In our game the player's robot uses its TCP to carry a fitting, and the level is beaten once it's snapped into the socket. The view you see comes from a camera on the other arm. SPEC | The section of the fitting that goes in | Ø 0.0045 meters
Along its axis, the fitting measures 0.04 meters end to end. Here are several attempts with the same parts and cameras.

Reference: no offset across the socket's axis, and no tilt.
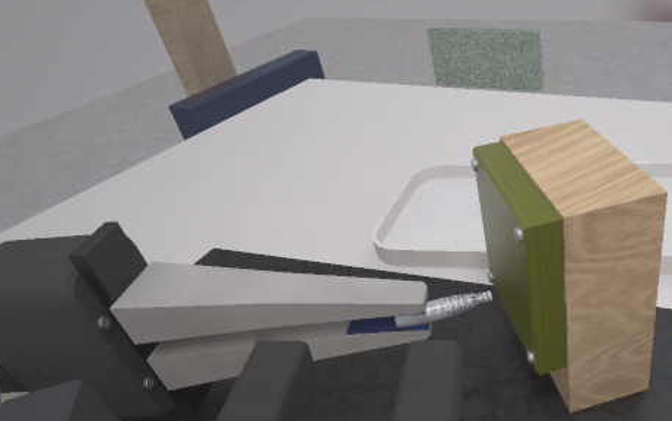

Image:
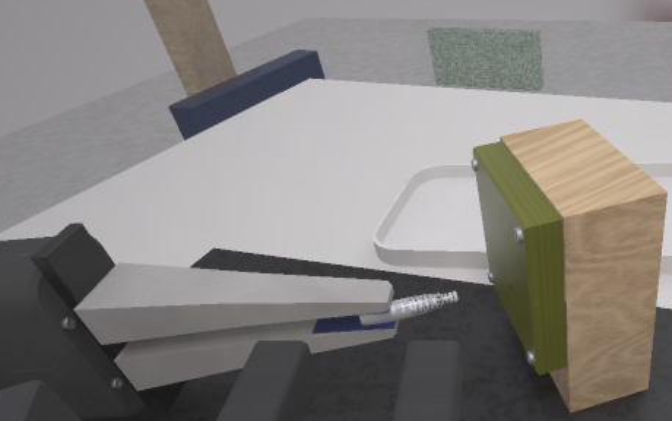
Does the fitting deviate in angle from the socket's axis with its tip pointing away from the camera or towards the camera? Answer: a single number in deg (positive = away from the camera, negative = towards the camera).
-1
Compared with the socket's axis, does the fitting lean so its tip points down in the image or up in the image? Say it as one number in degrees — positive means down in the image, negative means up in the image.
+1
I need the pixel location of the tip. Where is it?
[457, 296]
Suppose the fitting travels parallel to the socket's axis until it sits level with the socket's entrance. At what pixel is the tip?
[507, 282]

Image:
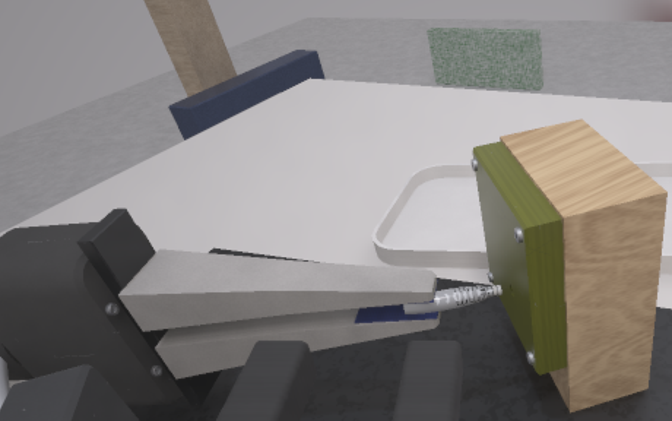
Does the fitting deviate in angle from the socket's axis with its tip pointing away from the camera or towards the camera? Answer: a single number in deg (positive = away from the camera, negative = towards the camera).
+1
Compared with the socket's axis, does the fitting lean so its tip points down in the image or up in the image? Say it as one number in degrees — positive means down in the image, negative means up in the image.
+4
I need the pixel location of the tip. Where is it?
[500, 289]
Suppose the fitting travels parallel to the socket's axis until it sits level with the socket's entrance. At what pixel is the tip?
[511, 287]

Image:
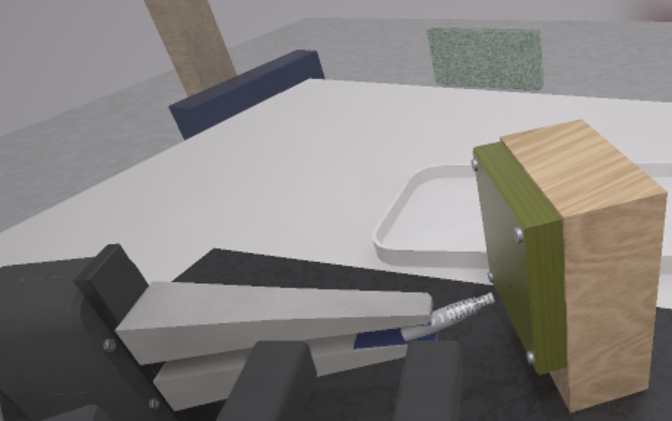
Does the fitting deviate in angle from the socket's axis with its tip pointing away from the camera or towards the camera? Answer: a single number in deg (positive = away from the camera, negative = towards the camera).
-7
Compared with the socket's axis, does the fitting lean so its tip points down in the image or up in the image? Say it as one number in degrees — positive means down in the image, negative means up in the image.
-8
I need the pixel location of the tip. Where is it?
[493, 297]
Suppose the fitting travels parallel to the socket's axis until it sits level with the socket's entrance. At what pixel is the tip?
[511, 292]

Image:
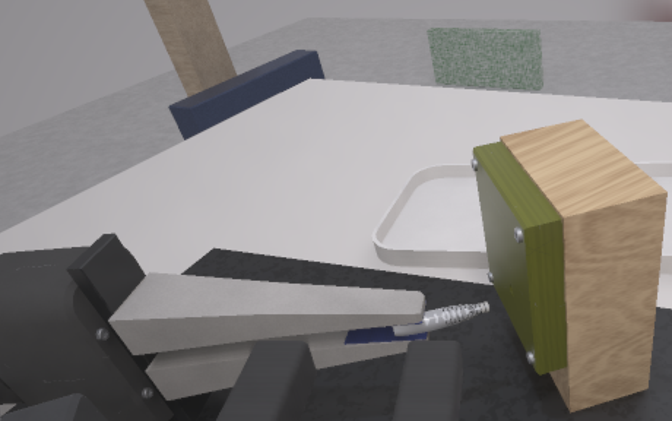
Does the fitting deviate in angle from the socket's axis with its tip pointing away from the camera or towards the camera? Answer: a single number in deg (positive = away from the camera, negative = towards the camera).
+3
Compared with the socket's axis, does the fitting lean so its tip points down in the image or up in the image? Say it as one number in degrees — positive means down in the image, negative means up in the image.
+1
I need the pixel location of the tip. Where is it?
[488, 306]
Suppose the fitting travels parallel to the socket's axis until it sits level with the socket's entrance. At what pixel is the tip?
[512, 300]

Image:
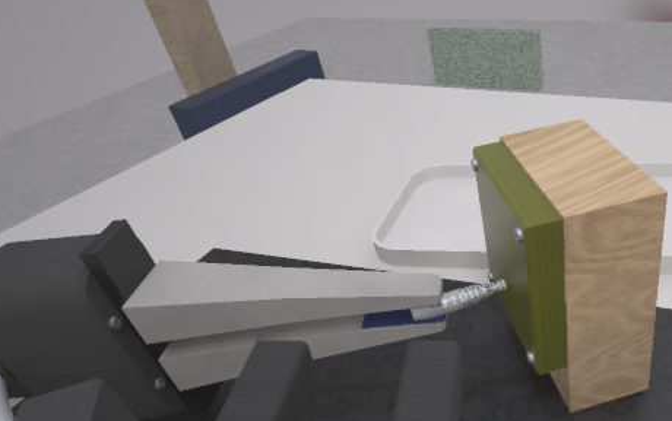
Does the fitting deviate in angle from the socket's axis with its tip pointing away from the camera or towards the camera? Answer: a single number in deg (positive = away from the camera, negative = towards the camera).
+3
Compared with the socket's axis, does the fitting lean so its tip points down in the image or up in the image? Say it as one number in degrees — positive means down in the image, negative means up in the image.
-3
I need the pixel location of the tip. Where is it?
[504, 284]
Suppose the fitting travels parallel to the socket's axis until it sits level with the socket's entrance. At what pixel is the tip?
[509, 283]

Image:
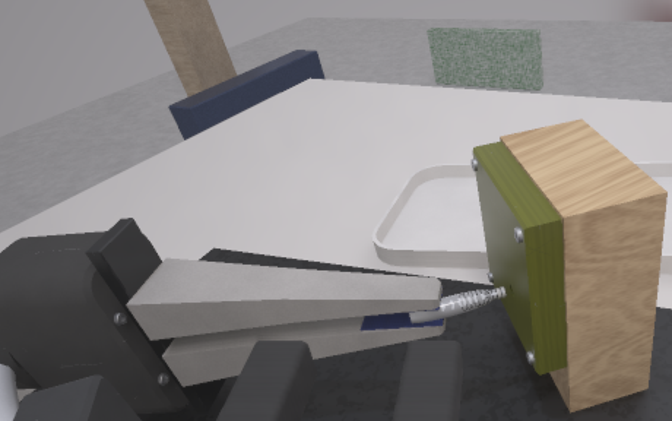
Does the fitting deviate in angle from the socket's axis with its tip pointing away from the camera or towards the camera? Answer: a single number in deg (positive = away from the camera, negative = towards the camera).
0
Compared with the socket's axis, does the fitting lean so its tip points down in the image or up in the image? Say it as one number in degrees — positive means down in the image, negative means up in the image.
0
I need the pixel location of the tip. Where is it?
[504, 291]
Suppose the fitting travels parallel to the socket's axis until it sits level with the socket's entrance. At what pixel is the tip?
[511, 289]

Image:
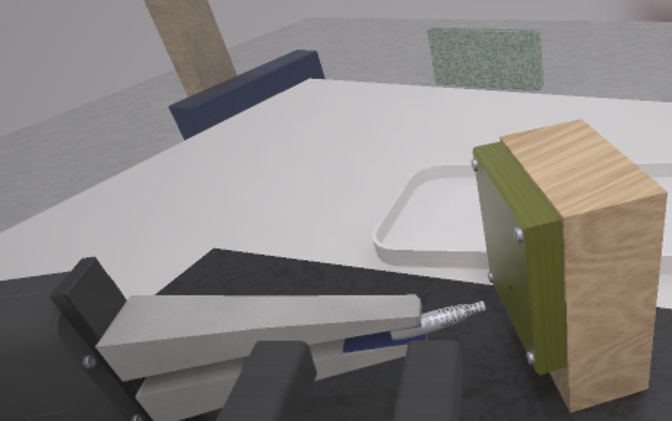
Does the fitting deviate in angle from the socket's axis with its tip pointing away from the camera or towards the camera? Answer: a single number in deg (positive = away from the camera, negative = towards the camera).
-2
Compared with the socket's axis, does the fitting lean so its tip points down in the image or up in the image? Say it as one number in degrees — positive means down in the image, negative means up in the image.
-2
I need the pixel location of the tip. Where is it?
[484, 305]
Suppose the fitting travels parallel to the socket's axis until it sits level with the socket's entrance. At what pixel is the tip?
[511, 298]
